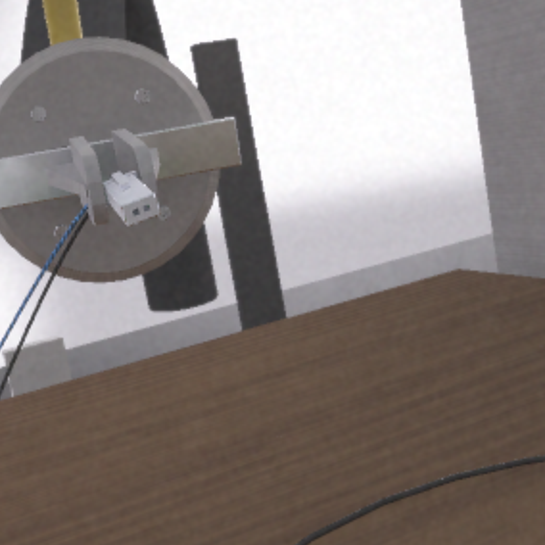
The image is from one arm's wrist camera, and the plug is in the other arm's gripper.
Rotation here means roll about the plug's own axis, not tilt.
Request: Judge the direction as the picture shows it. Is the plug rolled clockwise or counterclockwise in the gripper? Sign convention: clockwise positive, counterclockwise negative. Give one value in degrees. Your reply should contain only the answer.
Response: -10
